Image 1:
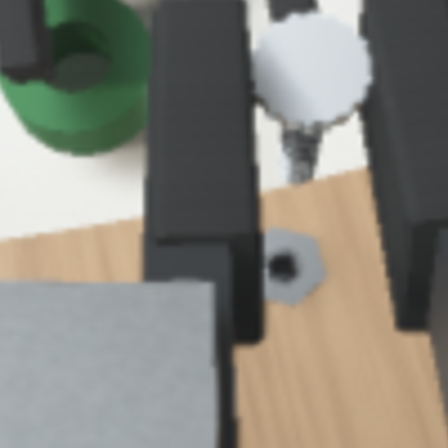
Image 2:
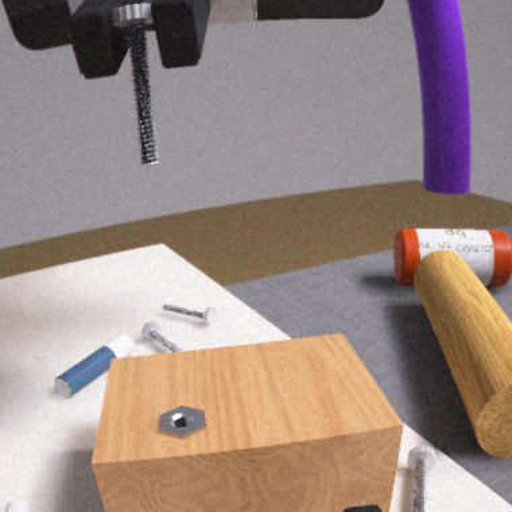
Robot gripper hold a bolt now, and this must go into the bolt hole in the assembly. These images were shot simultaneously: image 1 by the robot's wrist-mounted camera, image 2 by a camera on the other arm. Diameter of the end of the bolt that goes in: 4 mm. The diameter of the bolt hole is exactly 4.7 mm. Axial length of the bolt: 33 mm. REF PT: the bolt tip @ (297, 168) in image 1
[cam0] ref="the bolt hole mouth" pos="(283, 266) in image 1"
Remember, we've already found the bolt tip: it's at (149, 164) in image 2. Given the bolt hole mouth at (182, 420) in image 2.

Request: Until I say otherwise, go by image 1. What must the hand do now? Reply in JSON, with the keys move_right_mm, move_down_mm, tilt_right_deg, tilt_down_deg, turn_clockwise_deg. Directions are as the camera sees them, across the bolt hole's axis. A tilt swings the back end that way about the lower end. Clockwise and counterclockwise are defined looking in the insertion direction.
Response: {"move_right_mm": 0.0, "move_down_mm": 0.1, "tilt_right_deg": 0, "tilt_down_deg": 0, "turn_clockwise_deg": 0}
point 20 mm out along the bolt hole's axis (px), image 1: (286, 243)
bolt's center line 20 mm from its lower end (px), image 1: (304, 113)
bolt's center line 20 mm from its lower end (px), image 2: (140, 68)
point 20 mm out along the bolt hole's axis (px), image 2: (172, 350)
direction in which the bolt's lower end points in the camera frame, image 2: [0.08, 0.91, 0.41]
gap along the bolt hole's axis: 63 mm
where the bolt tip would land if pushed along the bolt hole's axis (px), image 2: (182, 420)
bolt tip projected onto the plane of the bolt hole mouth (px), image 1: (283, 265)
